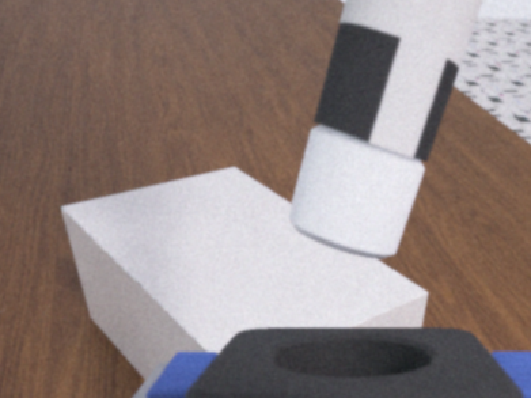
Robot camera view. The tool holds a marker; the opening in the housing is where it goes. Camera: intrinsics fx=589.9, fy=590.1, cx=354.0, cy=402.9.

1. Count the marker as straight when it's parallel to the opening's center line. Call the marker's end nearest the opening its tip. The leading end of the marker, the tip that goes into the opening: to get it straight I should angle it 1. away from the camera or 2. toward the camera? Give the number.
2
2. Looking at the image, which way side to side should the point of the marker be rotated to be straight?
Right
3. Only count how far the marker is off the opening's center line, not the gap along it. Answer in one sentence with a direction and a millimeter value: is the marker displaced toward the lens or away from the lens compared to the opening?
It is displaced 4.6 mm away from the lens.
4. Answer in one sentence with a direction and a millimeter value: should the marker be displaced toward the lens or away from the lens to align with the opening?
It should be displaced 4.6 mm toward the lens.
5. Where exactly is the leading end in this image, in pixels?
(340, 241)
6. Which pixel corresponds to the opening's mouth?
(352, 352)
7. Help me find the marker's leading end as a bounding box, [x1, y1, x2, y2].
[293, 224, 386, 259]
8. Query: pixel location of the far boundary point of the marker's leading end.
(342, 233)
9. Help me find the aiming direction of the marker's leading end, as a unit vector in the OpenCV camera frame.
[-0.31, 0.86, 0.41]
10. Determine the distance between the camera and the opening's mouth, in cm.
8.3 cm
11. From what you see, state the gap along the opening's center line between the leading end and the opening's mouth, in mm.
14.8 mm
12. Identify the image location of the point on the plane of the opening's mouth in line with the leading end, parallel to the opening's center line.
(341, 344)
